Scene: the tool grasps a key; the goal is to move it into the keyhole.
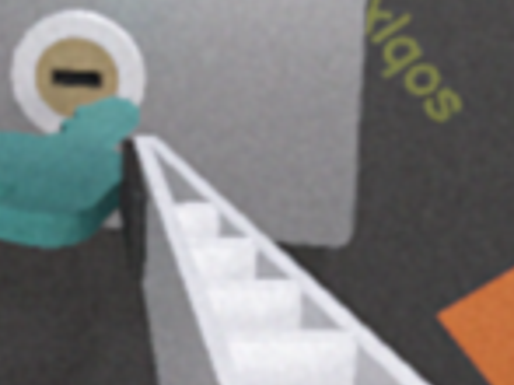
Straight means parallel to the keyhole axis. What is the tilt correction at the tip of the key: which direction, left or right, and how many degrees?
Left, 15°
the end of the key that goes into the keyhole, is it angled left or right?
right
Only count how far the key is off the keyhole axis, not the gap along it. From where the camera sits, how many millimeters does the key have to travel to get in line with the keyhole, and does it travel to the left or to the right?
8.0 mm, to the left
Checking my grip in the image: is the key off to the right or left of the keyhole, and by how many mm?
Right, 8.0 mm
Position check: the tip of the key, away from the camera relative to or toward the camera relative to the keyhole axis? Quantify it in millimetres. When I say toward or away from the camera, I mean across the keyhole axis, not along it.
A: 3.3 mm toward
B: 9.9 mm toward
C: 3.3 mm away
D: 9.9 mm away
A
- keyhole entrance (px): [76, 78]
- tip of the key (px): [119, 105]
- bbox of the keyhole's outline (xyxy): [50, 67, 103, 89]
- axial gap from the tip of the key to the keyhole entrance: 13.1 mm
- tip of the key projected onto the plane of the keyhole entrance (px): [127, 77]
